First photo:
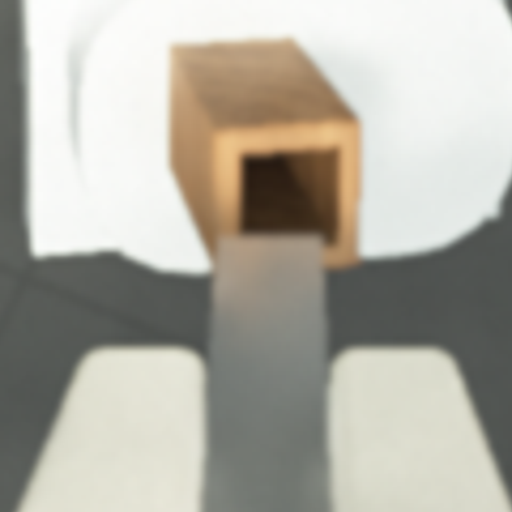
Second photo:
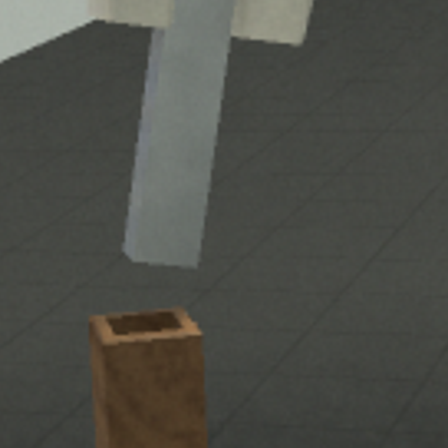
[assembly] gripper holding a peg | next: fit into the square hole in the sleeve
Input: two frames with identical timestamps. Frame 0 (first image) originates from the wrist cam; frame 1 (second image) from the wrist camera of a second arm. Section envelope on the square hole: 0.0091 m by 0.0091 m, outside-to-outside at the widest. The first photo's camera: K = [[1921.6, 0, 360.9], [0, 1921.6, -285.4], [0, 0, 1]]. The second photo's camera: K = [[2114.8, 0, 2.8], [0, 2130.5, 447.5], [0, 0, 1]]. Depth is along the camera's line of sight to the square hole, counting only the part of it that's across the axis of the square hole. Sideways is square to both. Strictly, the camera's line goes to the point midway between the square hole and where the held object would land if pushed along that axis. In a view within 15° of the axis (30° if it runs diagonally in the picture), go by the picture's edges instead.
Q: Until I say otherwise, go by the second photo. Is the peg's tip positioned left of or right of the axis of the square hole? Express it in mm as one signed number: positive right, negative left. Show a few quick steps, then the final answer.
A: Tip at [159, 259], square hole at [143, 323]
Gap along the axis ≈ 7.1 mm
Pushed straight in, it lands at [162, 312]
Its miss has a component of 19.0 px right
Scale that way ≈ 7.56 px/mm
Offset = 19.0 / 7.56 = 2.5 mm
Final answer: 2.5
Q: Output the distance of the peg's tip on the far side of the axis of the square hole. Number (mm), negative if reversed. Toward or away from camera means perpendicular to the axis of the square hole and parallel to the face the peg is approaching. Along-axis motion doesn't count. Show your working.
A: The second photo: tip at [159, 259], square hole at [143, 323]
The first photo: tip at [269, 284], square hole at [289, 199]
Let g be the gap along the axis, d the offset away from the second photo's camera, and s the offset to the right in the second photo
s ≈ 2.5 mm
In the second photo it looks 8.2 mm out along the axis: 0.96 g + 0.27 d = 8.2
In the first photo it looks -5.0 mm across the axis (right is positive): -0.63 d - 0.78 s = -5.0
Solving: g = 7.2 mm, d = 4.8 mm
Final answer: 4.8
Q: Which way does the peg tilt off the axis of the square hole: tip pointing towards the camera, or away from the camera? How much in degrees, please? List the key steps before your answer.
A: If it were straight, the peg would be seen about 76° from end-on
It's seen about 83° from end-on
Its rear end leans 83 - 76 = 7° away from the camera, so its tip points towards the camera
Final answer: Towards, 7°
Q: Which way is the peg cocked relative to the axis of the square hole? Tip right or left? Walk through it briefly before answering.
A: Tip at [159, 259]
30 mm back along its center line: [191, 29]
If it were straight, that would be at [148, 30]
The difference has a component of 43.7 px right
At about 7.8 px/mm, that's 43.7 / 7.8 = 5.6 mm
Its rear end leans asin(5.6 / 30) = 11° that way, so its tip points left
Final answer: Left
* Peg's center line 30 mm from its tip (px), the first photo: [266, 492]
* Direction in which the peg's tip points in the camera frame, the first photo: [-0.04, -0.18, 0.98]
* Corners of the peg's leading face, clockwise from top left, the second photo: [123, 251], [185, 258], [197, 268], [133, 261]
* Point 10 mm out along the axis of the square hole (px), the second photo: [140, 248]
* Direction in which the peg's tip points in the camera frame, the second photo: [-0.12, 0.97, 0.22]
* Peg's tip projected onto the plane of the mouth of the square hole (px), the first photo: [252, 252]
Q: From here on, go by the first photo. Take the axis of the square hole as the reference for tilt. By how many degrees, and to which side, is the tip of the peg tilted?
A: 12° to the right
